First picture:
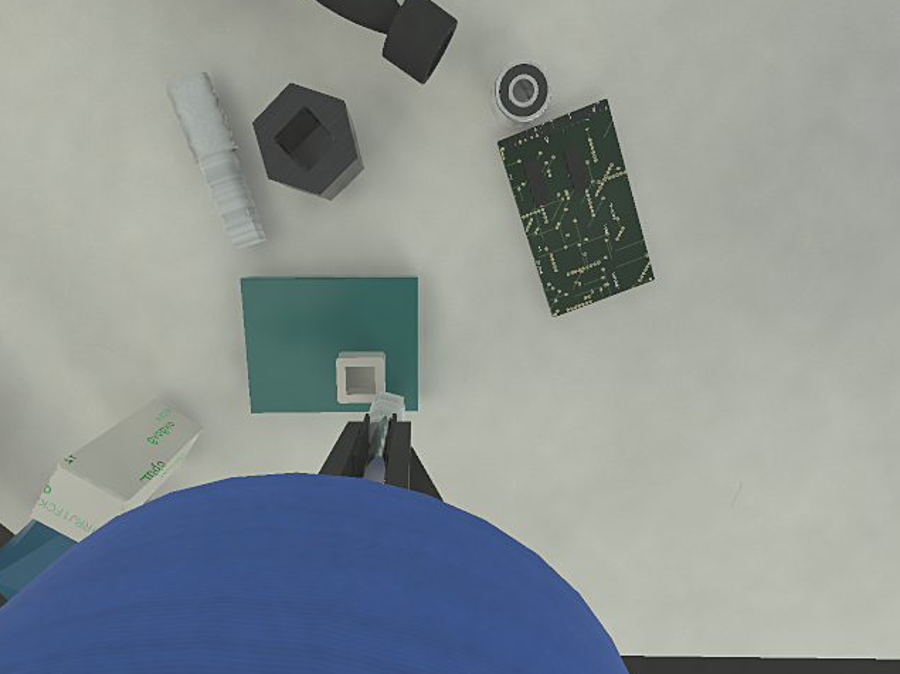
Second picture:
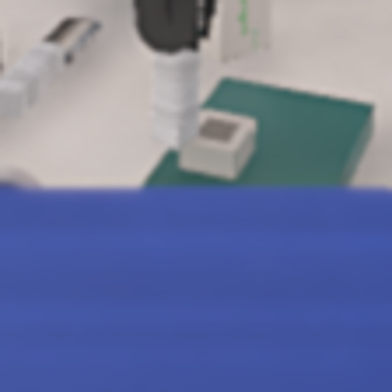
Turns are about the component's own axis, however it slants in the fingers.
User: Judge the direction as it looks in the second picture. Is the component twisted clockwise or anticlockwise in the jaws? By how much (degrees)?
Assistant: clockwise, 16°
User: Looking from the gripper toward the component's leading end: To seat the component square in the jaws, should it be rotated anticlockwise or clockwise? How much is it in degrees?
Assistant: anticlockwise, 16°
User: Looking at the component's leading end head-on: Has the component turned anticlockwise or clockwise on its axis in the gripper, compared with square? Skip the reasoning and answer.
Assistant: anticlockwise
